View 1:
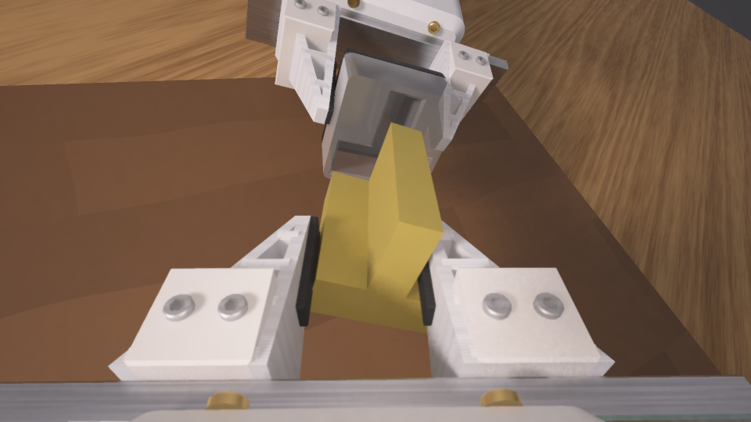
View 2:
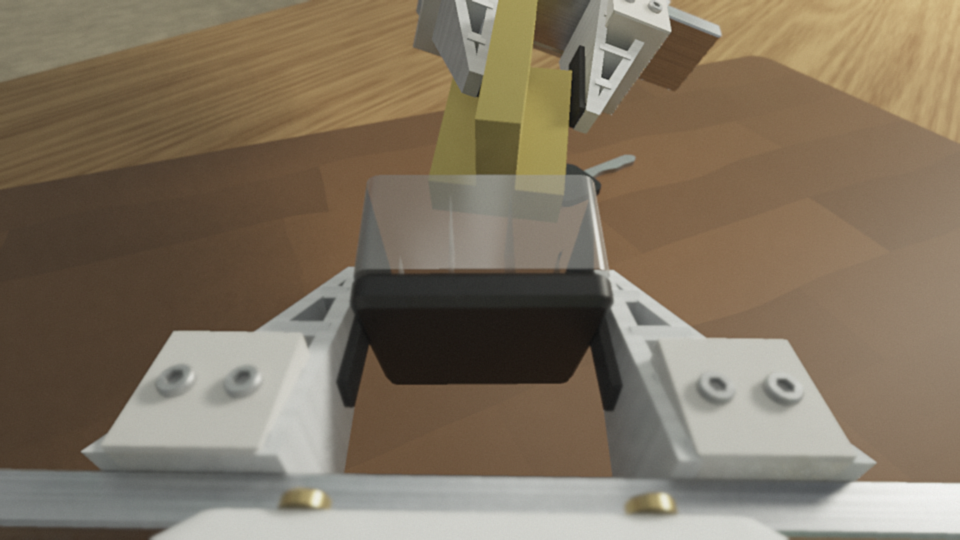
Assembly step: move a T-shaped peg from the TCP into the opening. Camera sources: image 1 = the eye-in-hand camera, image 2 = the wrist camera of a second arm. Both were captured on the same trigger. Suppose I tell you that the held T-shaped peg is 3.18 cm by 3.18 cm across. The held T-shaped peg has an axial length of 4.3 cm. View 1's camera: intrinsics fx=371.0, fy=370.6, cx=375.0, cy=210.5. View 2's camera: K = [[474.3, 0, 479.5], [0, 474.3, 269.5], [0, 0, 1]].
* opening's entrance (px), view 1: (390, 142)
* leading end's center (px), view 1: (387, 173)
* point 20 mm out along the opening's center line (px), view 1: (401, 177)
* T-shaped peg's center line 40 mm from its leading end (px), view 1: (392, 271)
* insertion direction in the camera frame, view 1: [-0.13, -0.67, 0.73]
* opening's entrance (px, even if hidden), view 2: (479, 240)
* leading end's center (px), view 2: (495, 174)
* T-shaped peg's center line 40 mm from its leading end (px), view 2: (513, 57)
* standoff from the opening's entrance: 18.1 mm
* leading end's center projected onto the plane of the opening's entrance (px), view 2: (498, 242)
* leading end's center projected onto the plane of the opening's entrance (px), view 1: (379, 140)

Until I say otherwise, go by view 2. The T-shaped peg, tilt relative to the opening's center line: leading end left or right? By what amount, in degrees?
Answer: left, 8 degrees

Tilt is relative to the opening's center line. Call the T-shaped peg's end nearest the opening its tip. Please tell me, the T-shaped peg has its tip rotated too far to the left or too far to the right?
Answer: Too far to the left.

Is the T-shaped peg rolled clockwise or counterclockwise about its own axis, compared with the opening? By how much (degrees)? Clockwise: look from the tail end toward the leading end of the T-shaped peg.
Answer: clockwise, 1 degree

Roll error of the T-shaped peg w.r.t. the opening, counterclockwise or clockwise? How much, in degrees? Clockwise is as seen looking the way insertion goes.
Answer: clockwise, 1 degree

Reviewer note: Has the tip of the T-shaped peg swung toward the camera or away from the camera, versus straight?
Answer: The tip has swung 2° away from the camera.

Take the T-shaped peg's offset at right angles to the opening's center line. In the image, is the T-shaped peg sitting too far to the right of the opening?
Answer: Yes

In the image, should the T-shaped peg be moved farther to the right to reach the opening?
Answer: No

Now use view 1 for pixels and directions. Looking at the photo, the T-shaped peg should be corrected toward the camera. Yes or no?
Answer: No

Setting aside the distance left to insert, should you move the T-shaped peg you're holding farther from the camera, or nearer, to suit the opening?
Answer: Farther

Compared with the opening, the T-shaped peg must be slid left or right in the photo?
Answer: Right

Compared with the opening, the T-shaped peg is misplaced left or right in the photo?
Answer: Left
